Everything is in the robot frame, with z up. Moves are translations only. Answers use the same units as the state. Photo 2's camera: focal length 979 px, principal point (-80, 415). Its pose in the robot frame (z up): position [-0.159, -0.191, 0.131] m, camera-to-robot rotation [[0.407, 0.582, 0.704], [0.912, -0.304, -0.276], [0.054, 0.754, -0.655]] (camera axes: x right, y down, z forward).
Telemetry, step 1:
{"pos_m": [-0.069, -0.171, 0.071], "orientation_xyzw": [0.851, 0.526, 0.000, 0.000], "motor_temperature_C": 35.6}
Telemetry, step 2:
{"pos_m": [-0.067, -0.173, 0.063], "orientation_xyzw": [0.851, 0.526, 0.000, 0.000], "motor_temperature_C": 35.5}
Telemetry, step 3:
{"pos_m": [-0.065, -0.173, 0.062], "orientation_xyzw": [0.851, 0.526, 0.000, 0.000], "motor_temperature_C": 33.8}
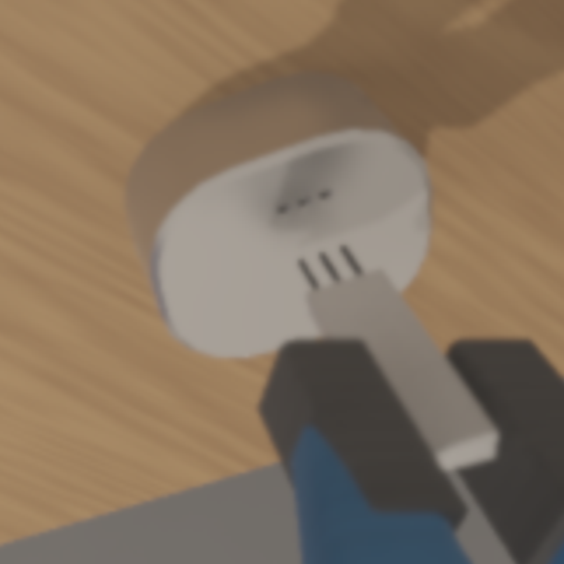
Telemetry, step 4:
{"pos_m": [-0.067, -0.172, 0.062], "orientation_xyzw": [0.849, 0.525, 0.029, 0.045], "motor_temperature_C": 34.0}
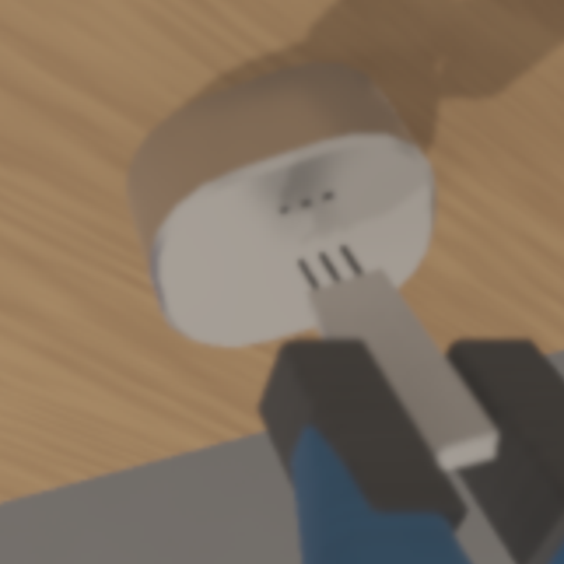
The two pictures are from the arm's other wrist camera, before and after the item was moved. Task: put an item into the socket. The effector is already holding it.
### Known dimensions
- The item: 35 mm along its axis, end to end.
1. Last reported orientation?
[0.849, 0.525, 0.029, 0.045]
